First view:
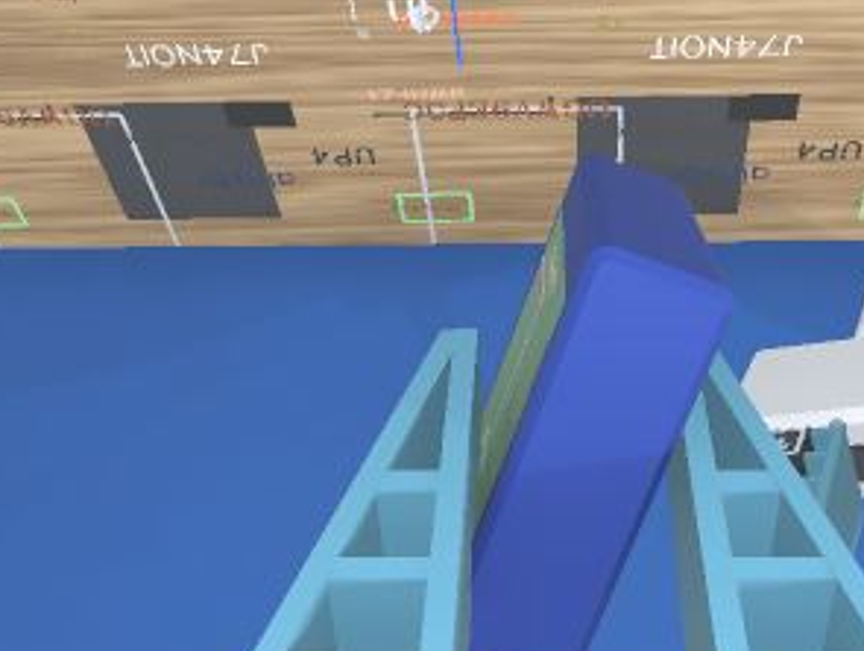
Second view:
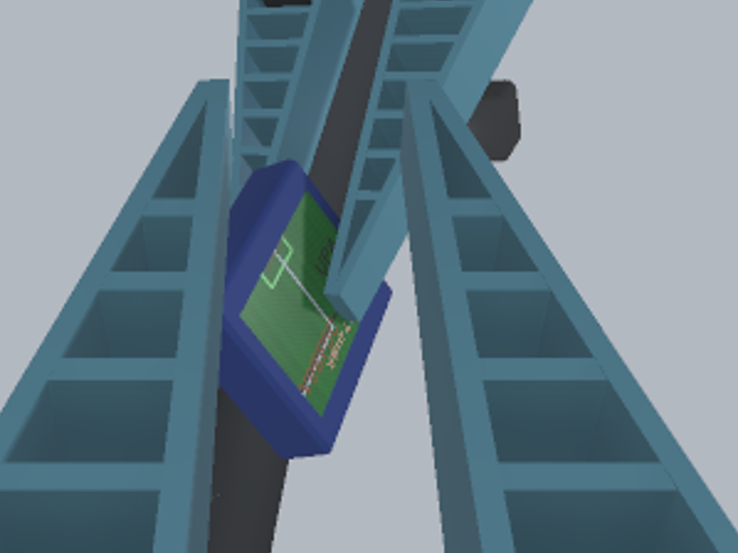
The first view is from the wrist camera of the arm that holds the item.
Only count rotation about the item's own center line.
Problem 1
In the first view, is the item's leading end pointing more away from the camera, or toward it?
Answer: away
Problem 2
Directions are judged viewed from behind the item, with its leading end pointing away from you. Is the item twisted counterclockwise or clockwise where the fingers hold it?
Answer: clockwise
